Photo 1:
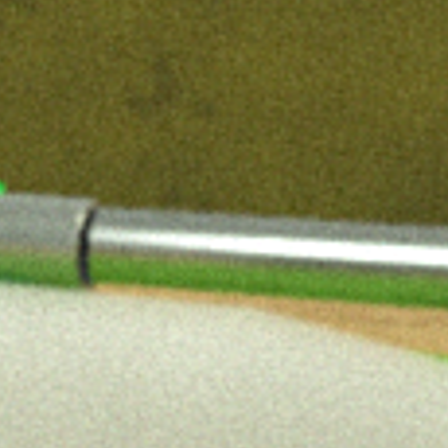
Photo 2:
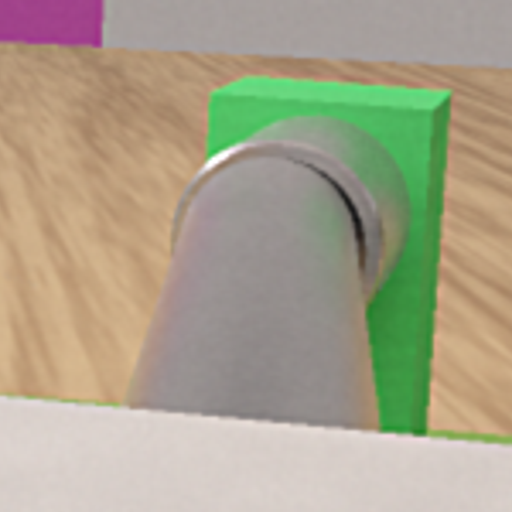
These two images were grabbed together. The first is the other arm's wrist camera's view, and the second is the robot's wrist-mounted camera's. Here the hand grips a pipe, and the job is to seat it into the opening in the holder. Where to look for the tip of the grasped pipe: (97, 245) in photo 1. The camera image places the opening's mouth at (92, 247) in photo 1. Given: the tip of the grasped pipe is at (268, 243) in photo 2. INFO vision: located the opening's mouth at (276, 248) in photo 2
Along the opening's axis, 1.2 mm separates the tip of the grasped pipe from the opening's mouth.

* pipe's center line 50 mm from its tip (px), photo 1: (349, 263)
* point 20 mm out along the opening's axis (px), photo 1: (186, 255)
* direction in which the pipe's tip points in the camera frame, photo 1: [-0.96, -0.07, 0.27]
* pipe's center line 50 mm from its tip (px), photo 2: (257, 352)
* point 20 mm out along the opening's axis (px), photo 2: (240, 281)
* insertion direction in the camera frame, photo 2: [0.11, -0.19, 0.98]
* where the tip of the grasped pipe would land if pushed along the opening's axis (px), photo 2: (270, 241)
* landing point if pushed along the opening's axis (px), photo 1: (91, 245)

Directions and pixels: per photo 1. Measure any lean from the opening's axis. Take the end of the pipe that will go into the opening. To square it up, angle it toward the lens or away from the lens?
Away from the lens

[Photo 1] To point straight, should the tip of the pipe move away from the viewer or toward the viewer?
away

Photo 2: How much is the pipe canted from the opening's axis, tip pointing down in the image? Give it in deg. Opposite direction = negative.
-1
